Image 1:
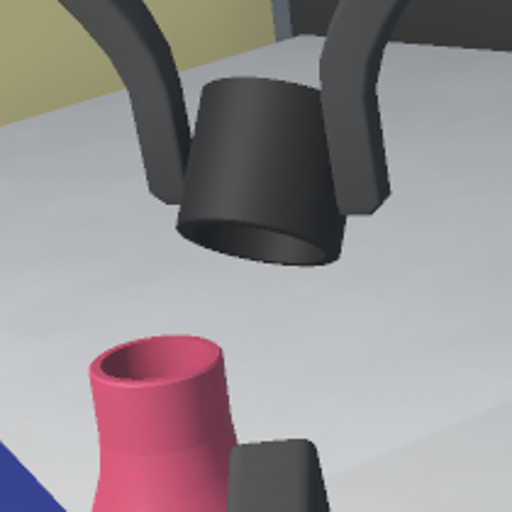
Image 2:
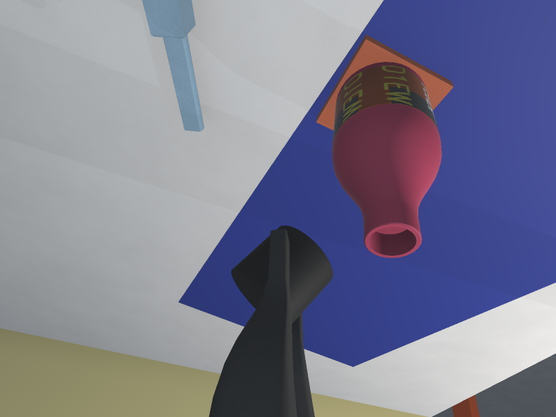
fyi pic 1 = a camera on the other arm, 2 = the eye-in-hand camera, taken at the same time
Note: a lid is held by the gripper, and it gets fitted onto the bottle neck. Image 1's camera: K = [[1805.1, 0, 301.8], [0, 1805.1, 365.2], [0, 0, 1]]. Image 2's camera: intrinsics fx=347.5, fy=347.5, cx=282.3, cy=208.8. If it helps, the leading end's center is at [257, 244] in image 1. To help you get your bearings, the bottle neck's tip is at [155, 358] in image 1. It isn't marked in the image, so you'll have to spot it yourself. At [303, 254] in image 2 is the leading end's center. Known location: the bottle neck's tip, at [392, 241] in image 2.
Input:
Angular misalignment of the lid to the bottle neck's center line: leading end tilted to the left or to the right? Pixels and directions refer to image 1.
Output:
left
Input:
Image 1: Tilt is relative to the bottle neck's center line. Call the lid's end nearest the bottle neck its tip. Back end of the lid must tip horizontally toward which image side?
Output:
Left
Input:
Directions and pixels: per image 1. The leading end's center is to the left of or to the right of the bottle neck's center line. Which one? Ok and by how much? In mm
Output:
16 mm right
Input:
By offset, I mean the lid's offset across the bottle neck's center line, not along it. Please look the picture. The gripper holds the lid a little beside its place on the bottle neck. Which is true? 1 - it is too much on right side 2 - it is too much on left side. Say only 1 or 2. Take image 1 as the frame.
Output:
1
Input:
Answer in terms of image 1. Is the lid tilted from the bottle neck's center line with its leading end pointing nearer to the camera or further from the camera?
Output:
nearer
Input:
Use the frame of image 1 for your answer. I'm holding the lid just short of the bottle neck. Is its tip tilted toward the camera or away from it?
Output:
Toward the camera.
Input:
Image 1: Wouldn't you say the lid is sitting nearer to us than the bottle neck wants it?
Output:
No
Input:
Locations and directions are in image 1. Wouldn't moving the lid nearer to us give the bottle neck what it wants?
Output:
Yes
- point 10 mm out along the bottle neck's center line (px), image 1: [145, 287]
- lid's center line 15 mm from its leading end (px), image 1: [275, 145]
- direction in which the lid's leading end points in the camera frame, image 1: [-0.17, 0.97, -0.16]
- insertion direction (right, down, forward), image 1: [0.10, 0.93, 0.36]
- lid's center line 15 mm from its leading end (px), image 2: [272, 285]
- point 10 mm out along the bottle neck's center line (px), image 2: [394, 267]
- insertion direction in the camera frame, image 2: [0.15, -0.71, 0.68]
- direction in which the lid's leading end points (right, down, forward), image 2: [0.67, -0.59, 0.45]
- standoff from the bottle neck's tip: 7 mm
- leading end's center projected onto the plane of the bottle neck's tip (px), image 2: [305, 238]
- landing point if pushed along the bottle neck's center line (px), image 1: [262, 288]
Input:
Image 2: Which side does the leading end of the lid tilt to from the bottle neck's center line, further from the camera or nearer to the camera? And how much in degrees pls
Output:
1° nearer
